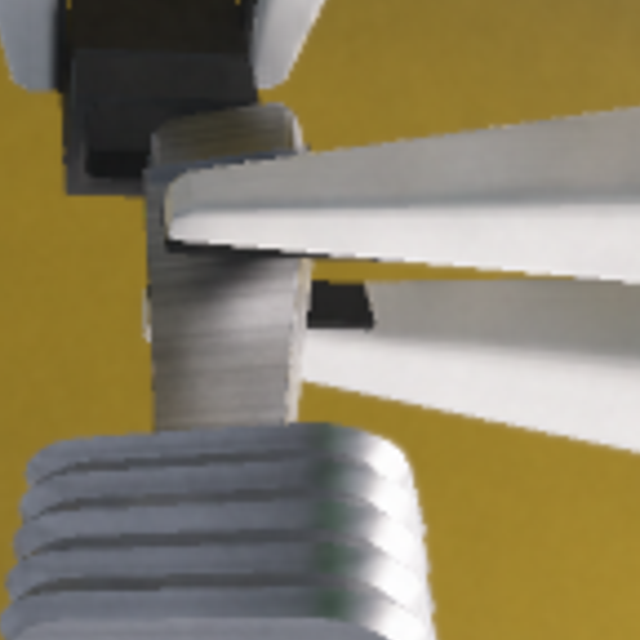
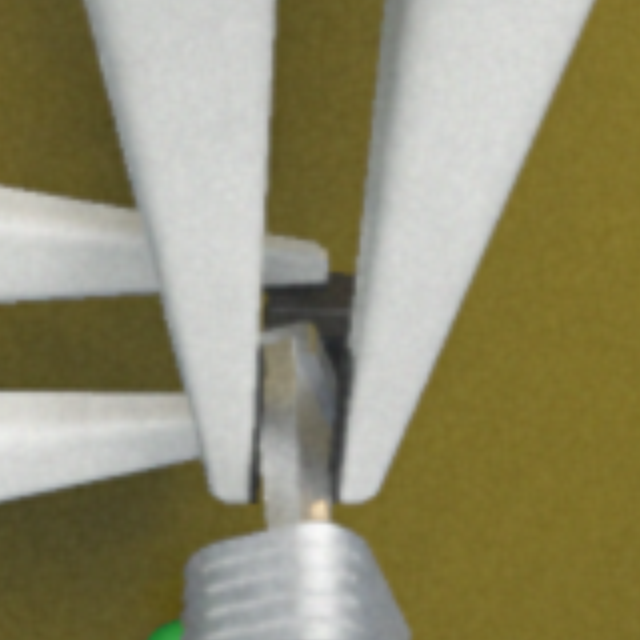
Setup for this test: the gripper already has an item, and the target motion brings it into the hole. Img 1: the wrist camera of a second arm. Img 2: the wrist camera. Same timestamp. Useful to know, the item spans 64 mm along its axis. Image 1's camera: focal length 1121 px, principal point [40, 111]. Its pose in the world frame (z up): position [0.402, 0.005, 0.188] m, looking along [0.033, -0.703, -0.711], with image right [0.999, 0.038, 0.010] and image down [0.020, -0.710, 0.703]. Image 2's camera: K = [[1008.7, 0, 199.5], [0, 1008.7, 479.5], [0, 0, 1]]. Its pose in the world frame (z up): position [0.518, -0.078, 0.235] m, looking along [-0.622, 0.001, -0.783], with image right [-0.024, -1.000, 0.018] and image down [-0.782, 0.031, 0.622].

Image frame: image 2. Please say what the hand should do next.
Swing the item's back end 9° nearer to the camera, pivoting on its tip. Roll it 23° clockwise, as seen from its back end. Move the item 3 mm to the right and 9 mm further from the camera. Then slide it straight in.
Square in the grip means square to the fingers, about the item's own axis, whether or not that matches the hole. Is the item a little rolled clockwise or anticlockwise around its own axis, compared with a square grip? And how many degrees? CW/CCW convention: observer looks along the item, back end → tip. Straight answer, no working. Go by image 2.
Anticlockwise, 24°
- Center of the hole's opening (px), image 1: [158, 149]
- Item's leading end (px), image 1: [232, 142]
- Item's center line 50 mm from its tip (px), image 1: [220, 518]
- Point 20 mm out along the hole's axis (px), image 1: [175, 271]
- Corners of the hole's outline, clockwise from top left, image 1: [92, 107], [238, 114], [220, 188], [83, 182]
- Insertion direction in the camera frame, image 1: [-0.01, -0.66, 0.75]
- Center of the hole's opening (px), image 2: [316, 393]
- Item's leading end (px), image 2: [293, 361]
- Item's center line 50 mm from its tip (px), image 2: [301, 617]
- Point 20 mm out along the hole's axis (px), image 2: [323, 465]
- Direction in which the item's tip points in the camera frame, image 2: [0.04, -0.74, 0.67]
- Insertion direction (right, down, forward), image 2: [0.04, -0.62, 0.78]
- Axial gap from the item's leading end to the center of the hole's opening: 3 mm
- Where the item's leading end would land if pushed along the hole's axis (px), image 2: [292, 351]
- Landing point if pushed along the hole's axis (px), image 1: [228, 125]
